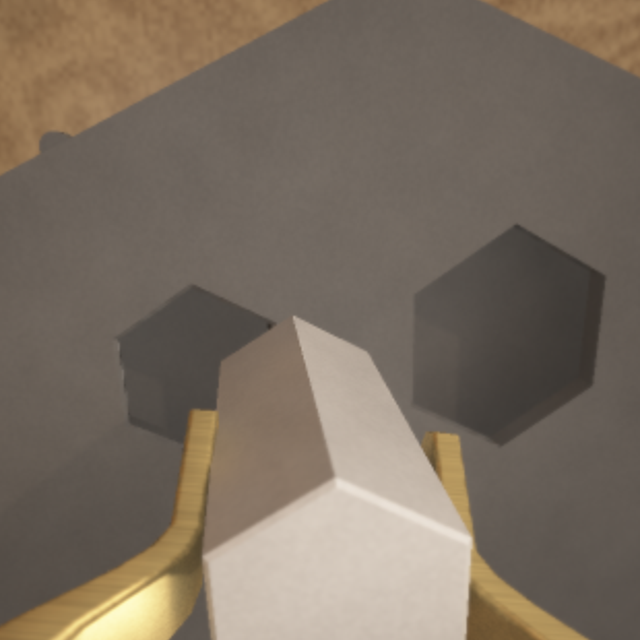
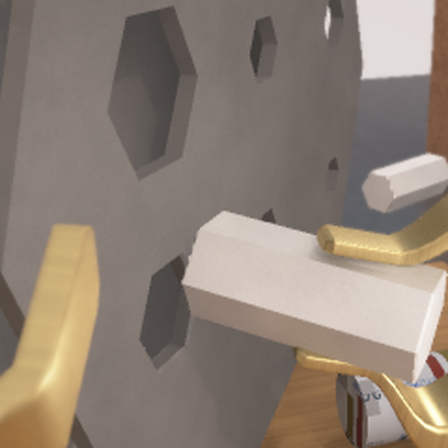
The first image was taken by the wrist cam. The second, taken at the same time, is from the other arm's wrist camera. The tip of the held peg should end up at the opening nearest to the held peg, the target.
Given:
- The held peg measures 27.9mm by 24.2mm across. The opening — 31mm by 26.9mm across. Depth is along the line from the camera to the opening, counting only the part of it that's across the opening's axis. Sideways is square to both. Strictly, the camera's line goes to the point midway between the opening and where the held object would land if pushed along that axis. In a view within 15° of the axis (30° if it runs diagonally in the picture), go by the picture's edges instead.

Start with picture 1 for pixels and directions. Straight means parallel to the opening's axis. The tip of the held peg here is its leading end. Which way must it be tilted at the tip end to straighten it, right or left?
left
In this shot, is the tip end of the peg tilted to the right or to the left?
It's tilted to the right.
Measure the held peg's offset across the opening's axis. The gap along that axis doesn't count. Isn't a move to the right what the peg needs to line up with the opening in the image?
No
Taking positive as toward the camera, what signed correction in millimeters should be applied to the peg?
+7.1 mm
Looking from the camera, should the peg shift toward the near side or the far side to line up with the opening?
Near side
